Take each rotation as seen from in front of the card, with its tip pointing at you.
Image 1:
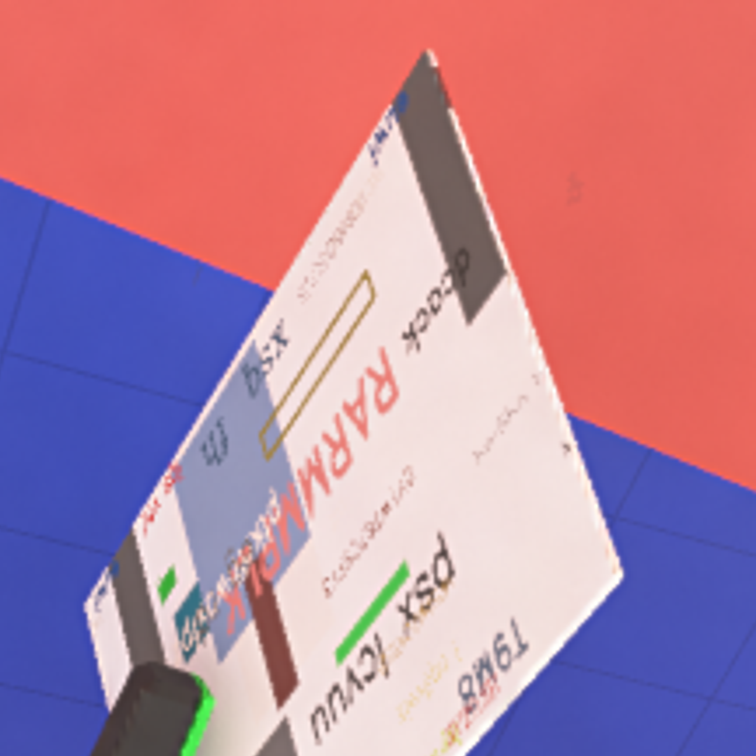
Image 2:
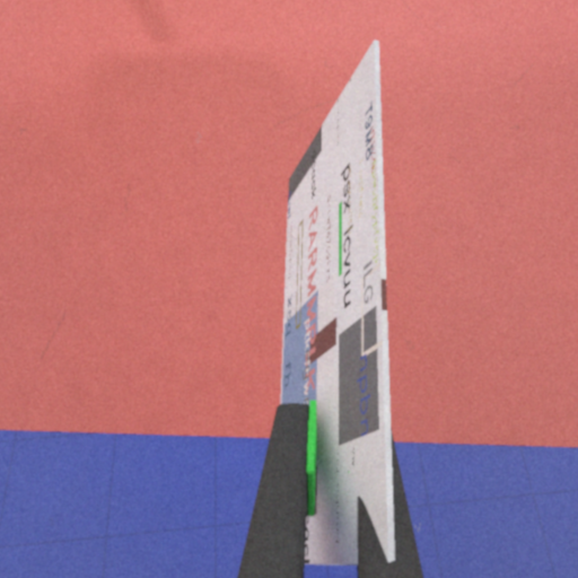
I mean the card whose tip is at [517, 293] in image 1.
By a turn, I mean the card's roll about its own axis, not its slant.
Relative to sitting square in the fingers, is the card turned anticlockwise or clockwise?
Anticlockwise
